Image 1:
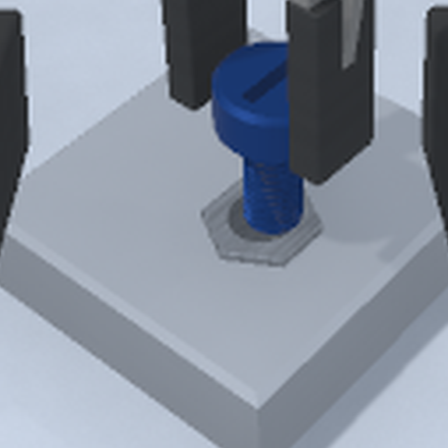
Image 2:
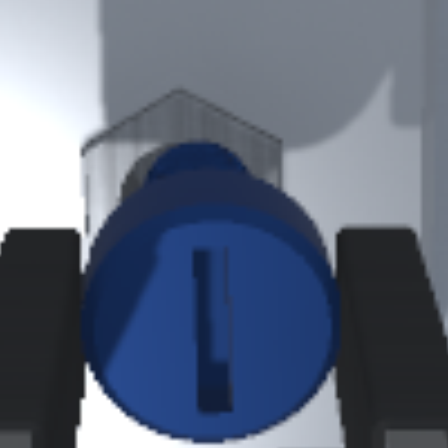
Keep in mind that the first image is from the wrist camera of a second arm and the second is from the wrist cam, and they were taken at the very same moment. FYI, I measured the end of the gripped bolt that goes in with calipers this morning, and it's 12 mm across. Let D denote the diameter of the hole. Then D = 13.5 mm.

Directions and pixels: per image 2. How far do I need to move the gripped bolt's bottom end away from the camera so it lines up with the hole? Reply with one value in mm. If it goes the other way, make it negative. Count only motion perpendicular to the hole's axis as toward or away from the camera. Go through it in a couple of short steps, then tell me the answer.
Image 2: tip at (197, 191), hole at (183, 202)
Image 1: tip at (272, 213), hole at (261, 216)
Let g be the gap along the axis, d the offset away from image 2's camera, and s the offset to the right in image 2
s ≈ 1.5 mm
In image 2 it looks -1.2 mm out along the axis: 0.35 g + 0.94 d - 0.01 s = -1.2
In image 1 it looks 0.6 mm out along the axis: 0.7 g - 0.5 d - 0.52 s = 0.6
Solving: g = 0.8 mm, d = -1.6 mm
Answer: 1.6
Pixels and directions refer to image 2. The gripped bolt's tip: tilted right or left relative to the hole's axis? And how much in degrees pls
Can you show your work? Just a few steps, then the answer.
Tip at (197, 191)
30 mm back along its center line: (210, 306)
If it were straight, that would be at (195, 307)
The difference has a component of 15.2 px right
At about 11.25 px/mm, that's 15.2 / 11.25 = 1.4 mm
Its rear end leans asin(1.4 / 30) = 3° that way, so its tip points left
Answer: Left, 3°
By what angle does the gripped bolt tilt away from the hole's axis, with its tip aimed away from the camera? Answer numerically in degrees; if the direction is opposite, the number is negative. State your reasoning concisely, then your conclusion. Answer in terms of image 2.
If it were straight, the gripped bolt would be seen about 20° from end-on
It's seen about 20° from end-on
Its rear end leans 20 - 20 = 0°
Answer: 0
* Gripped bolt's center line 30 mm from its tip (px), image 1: (274, 99)
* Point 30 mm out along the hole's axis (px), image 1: (256, 100)
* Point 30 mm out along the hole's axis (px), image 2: (177, 319)
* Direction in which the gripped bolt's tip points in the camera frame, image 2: [-0.05, -0.35, 0.93]
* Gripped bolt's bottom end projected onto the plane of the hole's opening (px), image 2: (198, 189)
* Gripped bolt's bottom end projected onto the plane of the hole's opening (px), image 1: (273, 216)
